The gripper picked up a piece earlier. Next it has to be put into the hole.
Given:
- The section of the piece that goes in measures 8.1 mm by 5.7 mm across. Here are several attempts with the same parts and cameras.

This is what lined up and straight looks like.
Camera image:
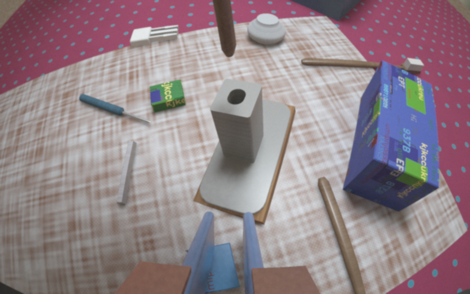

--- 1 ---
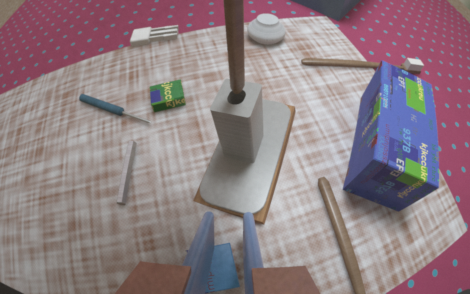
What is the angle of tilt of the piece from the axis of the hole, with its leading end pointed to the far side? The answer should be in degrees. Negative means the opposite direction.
4

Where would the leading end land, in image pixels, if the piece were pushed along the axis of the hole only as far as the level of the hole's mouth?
(238, 92)

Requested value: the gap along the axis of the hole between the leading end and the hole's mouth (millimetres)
1.2 mm

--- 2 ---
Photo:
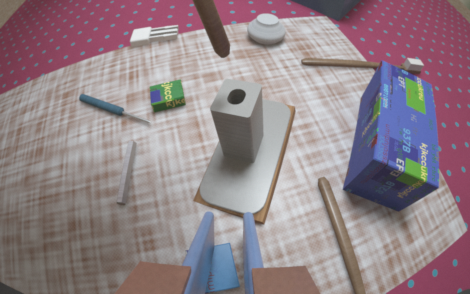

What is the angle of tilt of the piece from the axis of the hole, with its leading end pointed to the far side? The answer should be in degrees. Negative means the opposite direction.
-5

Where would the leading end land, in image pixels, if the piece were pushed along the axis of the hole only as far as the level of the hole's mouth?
(231, 92)

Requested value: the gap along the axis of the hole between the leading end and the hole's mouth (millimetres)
24.7 mm

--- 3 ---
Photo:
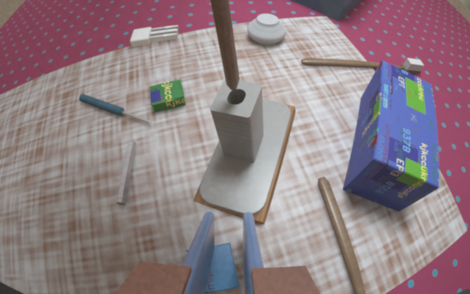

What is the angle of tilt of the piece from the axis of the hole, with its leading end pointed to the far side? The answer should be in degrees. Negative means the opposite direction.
0

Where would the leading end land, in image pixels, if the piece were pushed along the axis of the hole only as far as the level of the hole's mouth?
(235, 98)

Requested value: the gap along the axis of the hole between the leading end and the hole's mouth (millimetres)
8.6 mm

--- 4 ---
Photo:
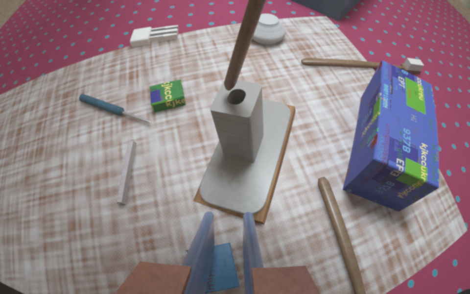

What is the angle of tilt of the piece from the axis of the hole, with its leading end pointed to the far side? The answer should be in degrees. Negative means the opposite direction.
9

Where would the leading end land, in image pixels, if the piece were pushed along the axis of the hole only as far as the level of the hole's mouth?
(230, 94)

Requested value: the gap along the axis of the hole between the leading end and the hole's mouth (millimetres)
5.7 mm

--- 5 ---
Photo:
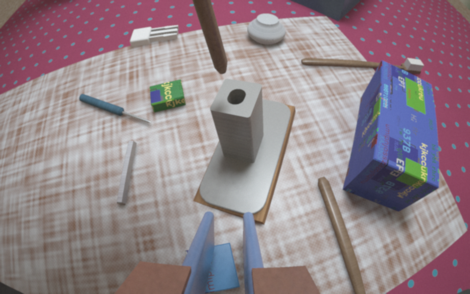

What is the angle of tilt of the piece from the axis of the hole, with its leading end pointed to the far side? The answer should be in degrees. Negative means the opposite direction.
-2

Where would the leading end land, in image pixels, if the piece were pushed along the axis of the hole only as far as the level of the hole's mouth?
(228, 99)

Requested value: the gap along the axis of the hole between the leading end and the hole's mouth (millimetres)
19.5 mm

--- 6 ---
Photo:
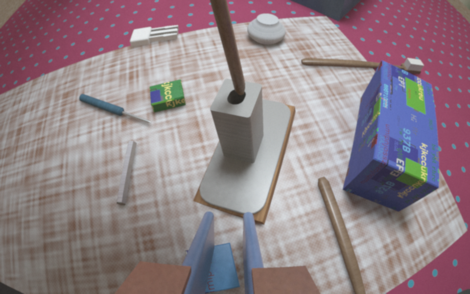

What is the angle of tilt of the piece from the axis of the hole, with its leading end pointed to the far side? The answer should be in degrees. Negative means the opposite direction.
2

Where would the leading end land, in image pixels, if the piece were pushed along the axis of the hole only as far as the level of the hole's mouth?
(241, 92)

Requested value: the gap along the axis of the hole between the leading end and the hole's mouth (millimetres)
0.3 mm
